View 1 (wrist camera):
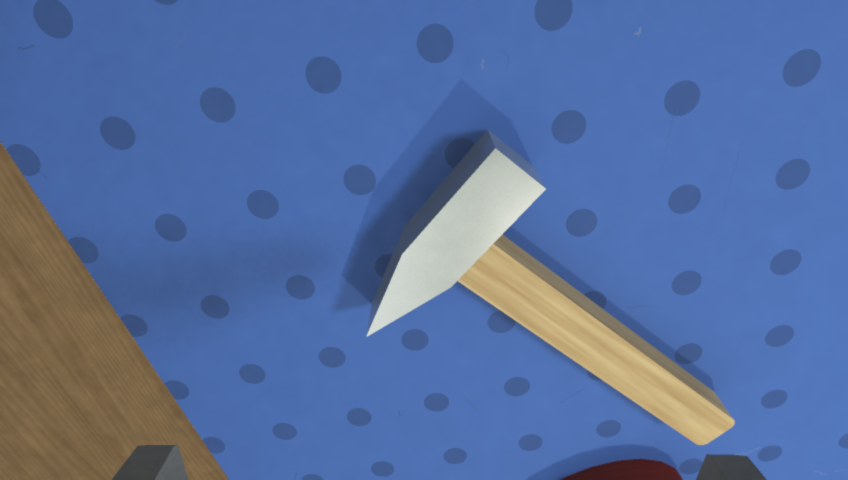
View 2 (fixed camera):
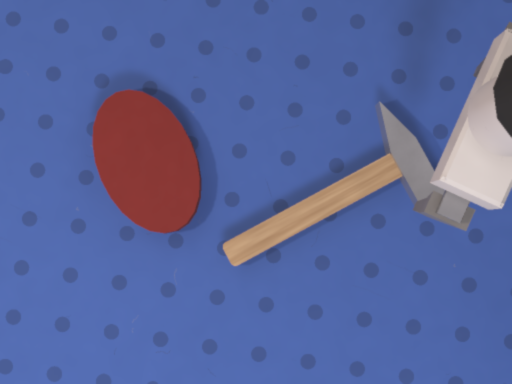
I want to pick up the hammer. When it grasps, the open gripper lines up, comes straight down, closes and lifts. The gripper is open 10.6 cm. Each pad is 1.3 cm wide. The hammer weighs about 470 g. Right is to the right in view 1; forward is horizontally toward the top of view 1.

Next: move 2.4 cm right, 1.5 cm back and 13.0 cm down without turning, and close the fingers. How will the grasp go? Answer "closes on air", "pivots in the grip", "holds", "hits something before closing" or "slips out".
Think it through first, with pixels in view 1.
Open fingertips: (368, 235) and (603, 240)
Their height above the table: 0.6 cm
Way in: clear.
The fingers overlap it by 2.0 cm from their tips.
Width at the pads: 5.9 cm
Once gripped, the pads press on it about 30° from head-on.
Weight: about 470 g
Center of mass: (468, 242), 0.4 cm horizontally from the middle of where it's gripped
The pads can hold that.
Answer: holds

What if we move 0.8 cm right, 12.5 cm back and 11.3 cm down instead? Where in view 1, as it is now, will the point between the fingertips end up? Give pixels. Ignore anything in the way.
(447, 440)

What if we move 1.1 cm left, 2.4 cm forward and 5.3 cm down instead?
(397, 244)

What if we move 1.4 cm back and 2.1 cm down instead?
(439, 433)

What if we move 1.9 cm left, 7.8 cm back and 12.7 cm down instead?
(394, 353)

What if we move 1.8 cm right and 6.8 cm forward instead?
(578, 148)
